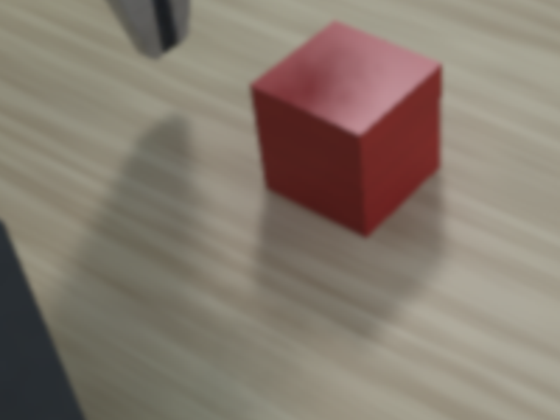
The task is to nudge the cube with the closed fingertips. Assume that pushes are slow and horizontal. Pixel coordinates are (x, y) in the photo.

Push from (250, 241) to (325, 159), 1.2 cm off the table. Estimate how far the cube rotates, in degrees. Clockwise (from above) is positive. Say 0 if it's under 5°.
0
